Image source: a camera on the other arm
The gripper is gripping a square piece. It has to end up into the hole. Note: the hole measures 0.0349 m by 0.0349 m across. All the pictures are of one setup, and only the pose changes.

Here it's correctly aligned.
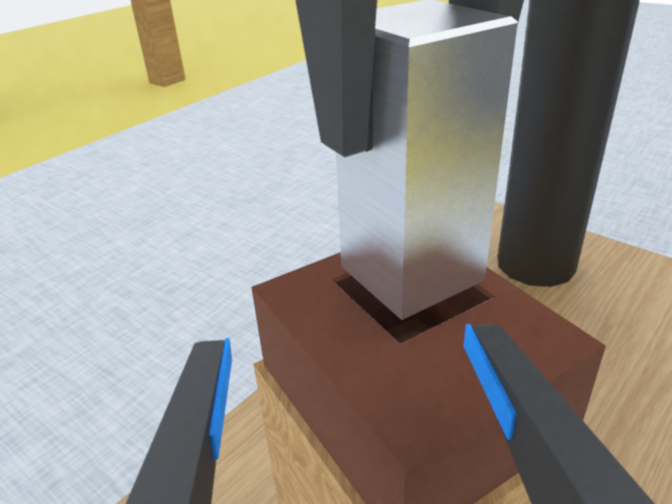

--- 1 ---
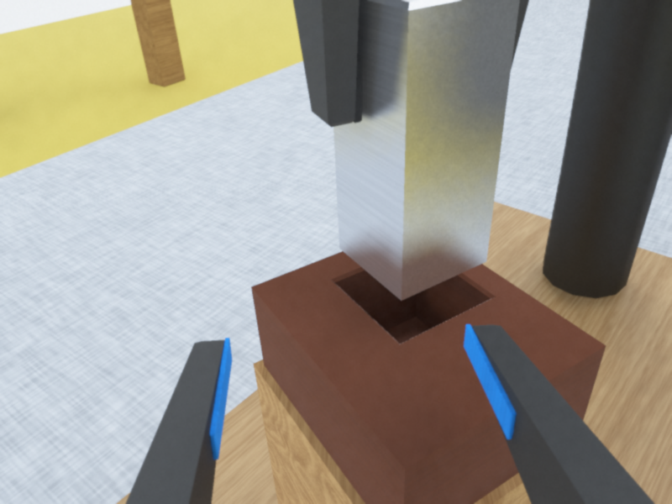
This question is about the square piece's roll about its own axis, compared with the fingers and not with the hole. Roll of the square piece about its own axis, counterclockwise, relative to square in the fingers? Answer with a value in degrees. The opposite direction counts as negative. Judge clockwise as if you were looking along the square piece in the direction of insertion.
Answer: 8
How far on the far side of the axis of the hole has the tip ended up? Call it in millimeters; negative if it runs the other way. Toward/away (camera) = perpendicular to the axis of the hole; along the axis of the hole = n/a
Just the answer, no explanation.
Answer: -0.2
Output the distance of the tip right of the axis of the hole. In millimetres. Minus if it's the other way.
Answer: -0.3
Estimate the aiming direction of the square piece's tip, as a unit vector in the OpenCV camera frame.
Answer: [0.05, 0.83, 0.56]

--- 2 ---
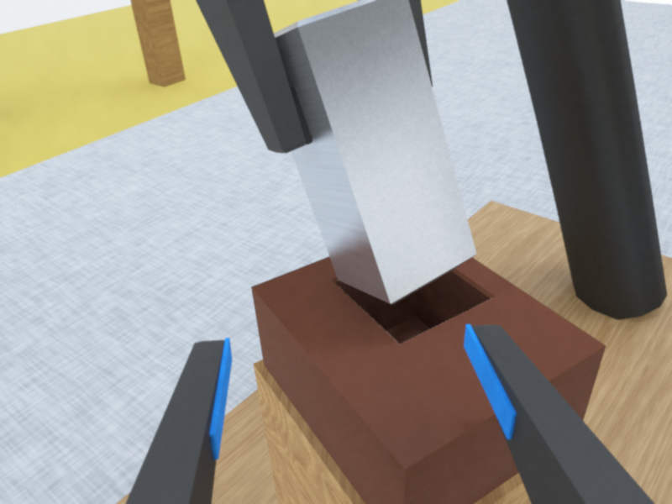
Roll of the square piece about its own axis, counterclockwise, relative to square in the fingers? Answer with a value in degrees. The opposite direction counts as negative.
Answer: 0
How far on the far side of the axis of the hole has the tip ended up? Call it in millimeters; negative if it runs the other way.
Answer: -1.4
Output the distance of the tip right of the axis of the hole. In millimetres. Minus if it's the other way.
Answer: -1.9
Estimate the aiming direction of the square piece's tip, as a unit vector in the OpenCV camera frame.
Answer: [0.32, 0.89, 0.33]

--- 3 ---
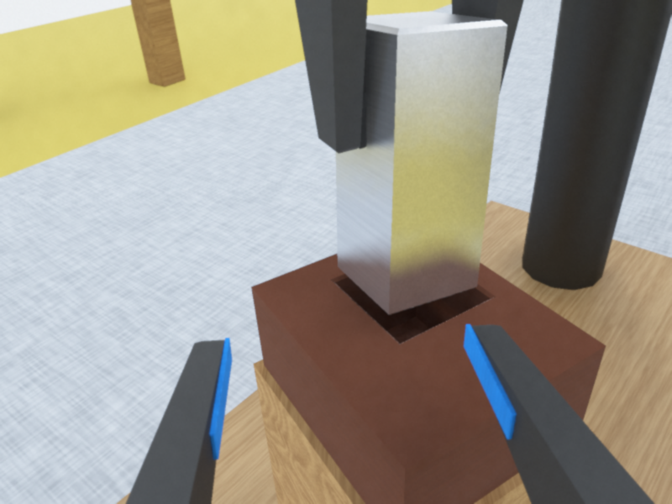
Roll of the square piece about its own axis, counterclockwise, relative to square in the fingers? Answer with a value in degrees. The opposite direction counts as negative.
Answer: 0
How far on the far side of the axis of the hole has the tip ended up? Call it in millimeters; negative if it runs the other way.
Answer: 0.9
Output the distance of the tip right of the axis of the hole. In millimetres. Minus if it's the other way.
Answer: -1.9
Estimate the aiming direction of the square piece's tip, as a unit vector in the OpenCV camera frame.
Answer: [0.02, 0.89, 0.47]

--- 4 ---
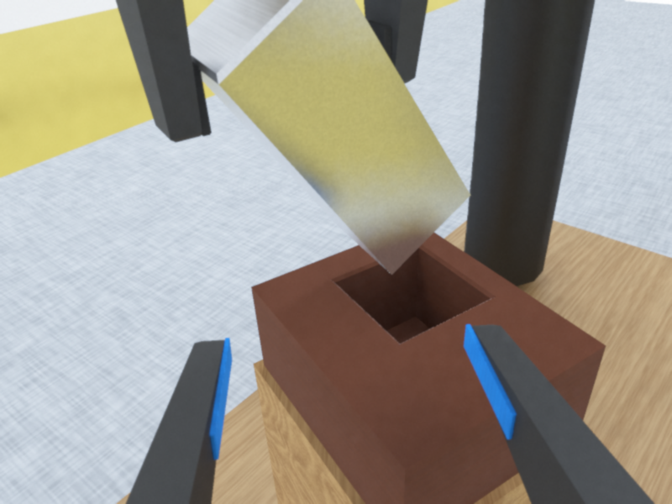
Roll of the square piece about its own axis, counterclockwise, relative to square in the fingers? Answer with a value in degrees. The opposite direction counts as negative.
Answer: -3
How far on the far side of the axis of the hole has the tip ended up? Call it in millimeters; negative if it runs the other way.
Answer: 5.6
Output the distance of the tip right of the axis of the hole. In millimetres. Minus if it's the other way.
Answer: -3.6
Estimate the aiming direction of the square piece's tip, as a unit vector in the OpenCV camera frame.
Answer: [0.51, 0.52, 0.69]

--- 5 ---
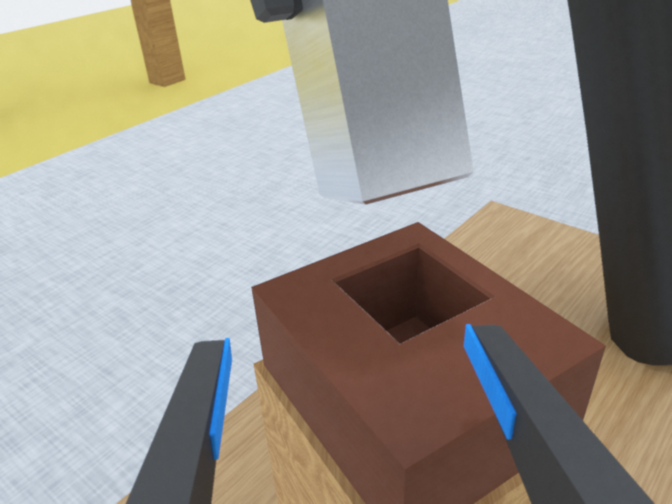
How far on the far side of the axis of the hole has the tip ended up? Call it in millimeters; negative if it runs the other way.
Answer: -5.4
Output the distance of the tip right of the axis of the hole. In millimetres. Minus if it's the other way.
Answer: -5.9
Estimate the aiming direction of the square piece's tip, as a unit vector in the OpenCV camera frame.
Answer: [0.20, 0.95, 0.22]
